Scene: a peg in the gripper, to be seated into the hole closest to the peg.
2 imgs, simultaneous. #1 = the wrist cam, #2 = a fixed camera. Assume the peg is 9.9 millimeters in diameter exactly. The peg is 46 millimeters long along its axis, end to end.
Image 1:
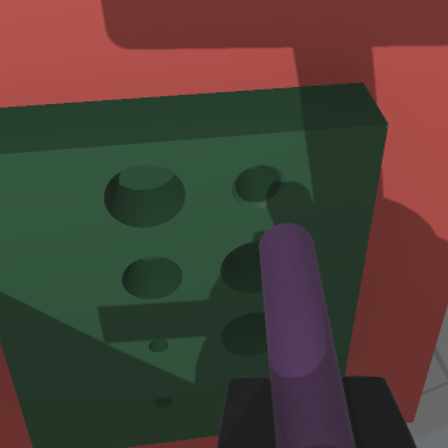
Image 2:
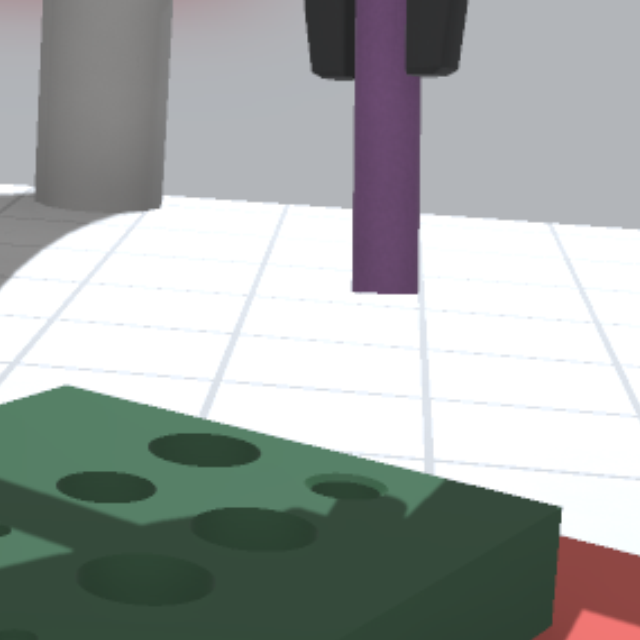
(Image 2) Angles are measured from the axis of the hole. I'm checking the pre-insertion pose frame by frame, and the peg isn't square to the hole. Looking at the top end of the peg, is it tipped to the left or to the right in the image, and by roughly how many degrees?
To the left, about 3.3°
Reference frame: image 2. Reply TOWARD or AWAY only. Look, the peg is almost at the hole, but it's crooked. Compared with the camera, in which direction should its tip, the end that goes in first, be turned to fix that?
AWAY
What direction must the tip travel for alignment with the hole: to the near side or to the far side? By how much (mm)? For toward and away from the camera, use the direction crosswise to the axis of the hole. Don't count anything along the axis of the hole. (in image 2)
near side, 7.8 mm
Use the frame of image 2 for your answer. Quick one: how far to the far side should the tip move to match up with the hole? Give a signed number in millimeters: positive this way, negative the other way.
-7.8
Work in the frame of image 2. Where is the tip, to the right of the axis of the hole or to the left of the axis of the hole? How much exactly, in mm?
right, 3.7 mm
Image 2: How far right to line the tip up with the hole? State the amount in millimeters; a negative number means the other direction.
-3.7
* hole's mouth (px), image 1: (259, 187)
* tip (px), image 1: (286, 245)
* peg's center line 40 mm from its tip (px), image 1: (312, 432)
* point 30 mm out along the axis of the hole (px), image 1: (288, 287)
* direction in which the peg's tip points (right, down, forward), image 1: [-0.01, -0.49, 0.87]
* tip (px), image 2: (385, 292)
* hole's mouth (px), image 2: (346, 486)
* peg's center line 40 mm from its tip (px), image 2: (388, 24)
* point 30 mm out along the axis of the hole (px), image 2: (359, 287)
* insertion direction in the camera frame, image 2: [-0.05, 0.99, 0.15]
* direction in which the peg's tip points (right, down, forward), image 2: [-0.02, 1.00, -0.03]
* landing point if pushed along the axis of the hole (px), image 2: (372, 472)
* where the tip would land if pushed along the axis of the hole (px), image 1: (258, 156)
